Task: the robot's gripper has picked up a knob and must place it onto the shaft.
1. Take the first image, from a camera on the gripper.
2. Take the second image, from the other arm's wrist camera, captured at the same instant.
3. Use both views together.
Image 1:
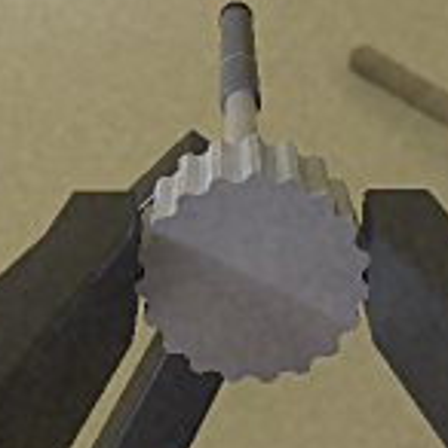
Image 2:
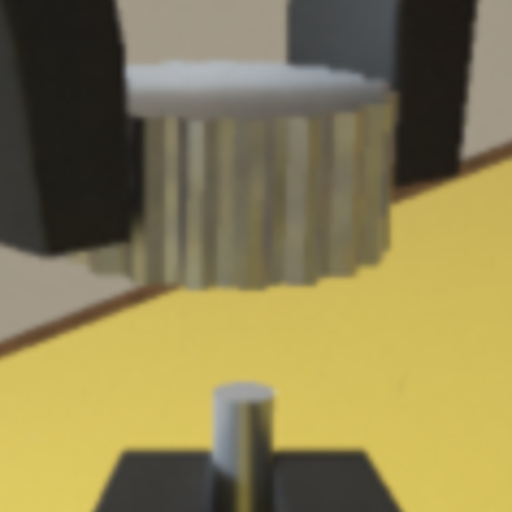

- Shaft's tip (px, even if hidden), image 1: x=246, y=222
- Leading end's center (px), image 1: x=249, y=237
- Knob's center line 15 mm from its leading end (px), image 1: x=253, y=281
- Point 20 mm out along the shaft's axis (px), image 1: x=248, y=275
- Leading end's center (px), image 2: x=222, y=244
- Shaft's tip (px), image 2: x=243, y=392
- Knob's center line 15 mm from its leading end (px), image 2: x=224, y=89
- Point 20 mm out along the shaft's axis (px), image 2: x=243, y=191
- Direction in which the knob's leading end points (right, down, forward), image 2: [-0.01, 0.93, 0.36]
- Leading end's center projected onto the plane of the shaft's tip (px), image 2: x=222, y=382
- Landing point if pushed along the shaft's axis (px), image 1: x=248, y=202

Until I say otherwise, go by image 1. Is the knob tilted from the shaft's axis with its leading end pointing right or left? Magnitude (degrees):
0°

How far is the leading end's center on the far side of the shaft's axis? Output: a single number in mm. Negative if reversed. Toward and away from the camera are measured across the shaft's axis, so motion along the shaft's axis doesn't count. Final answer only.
-3.5

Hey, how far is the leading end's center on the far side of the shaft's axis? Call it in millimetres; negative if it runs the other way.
-3.5

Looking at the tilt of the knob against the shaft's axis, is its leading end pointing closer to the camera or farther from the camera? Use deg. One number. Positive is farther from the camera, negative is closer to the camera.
-1

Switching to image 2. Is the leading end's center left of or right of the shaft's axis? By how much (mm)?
Left, 2.0 mm

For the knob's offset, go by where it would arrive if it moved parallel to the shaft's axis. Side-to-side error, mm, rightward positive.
-2.0 mm

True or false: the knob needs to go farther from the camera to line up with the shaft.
False
